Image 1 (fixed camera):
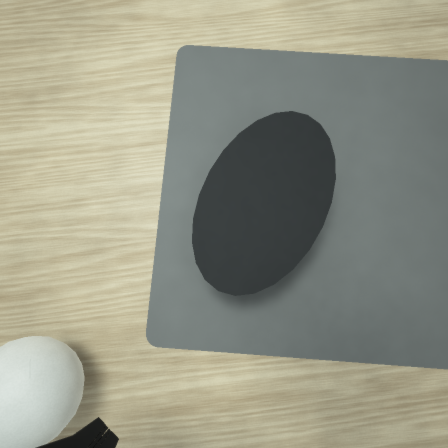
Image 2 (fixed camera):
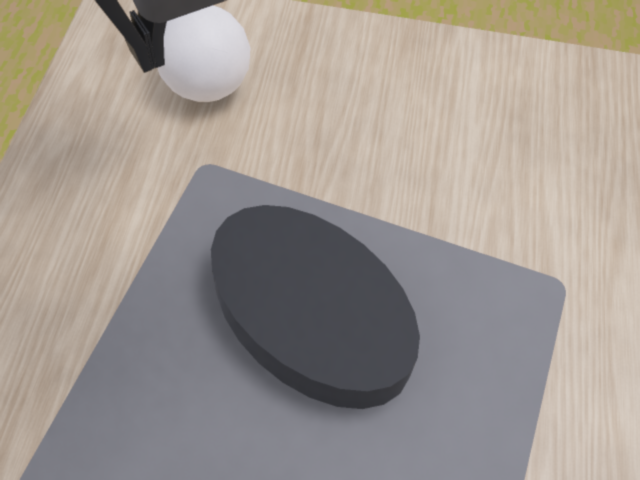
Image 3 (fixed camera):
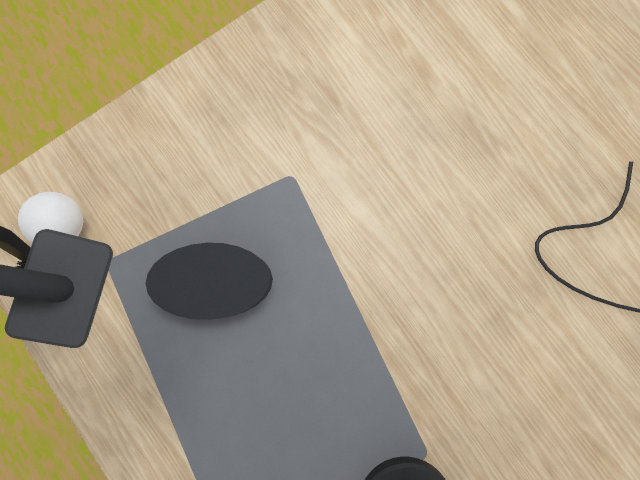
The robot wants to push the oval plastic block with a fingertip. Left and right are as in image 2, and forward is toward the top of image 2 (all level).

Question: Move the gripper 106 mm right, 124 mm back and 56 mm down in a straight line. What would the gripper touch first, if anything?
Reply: The oval plastic block
